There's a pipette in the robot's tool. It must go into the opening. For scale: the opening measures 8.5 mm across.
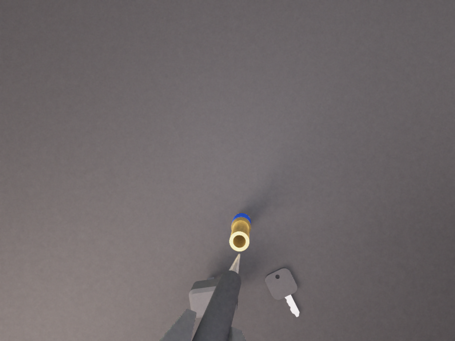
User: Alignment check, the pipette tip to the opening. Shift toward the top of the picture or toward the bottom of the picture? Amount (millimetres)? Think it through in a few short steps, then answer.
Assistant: Tip at (239, 254), opening at (239, 241)
Gap along the axis ≈ 12.5 mm
Pushed straight in, it lands at (239, 249)
Its miss has a component of 7.8 px toward the bottom of the picture
Scale that way ≈ 1.52 px/mm
Offset = 7.8 / 1.52 = 5.1 mm
Answer: up, 5.1 mm
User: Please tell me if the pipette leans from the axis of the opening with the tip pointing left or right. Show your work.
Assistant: Tip at (239, 254)
50 mm back along its center line: (228, 287)
If it were straight, that would be at (235, 287)
The difference has a component of 7.6 px left
At about 2.27 px/mm, that's 7.6 / 2.27 = 3.3 mm
Its back end leans asin(3.3 / 50) = 4° that way, so its tip points right
Answer: right
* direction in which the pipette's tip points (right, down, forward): [0.13, 0.00, 0.99]
